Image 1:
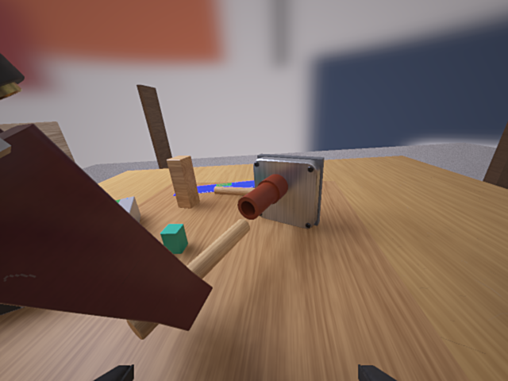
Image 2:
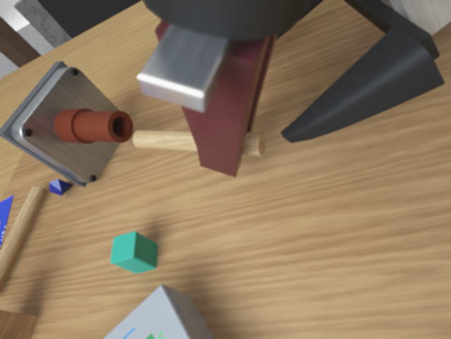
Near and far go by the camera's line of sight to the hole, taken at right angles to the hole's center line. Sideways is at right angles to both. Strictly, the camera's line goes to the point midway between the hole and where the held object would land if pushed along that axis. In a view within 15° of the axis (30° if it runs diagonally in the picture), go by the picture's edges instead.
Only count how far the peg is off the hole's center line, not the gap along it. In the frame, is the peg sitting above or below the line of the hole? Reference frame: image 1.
Below
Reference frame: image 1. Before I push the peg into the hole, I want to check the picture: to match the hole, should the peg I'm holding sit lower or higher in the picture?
higher
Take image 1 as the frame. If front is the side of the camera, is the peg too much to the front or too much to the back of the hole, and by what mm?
Too much to the back, 8 mm.
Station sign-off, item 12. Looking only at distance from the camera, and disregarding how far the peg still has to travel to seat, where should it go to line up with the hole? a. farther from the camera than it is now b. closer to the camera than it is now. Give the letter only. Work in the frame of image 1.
b
